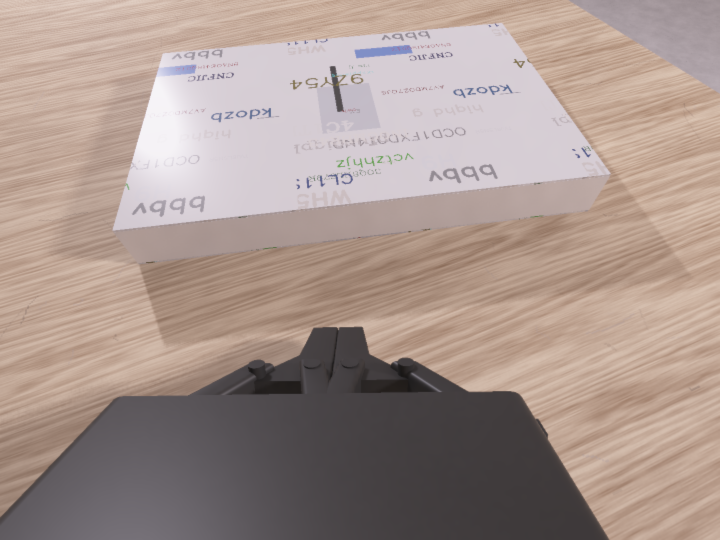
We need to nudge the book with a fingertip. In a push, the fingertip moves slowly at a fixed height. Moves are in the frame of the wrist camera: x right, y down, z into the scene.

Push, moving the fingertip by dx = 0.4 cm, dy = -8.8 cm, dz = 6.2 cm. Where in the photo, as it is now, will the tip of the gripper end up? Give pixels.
(353, 140)

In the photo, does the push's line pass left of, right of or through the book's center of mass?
Through it

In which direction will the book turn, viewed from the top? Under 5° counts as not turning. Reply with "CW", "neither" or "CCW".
neither
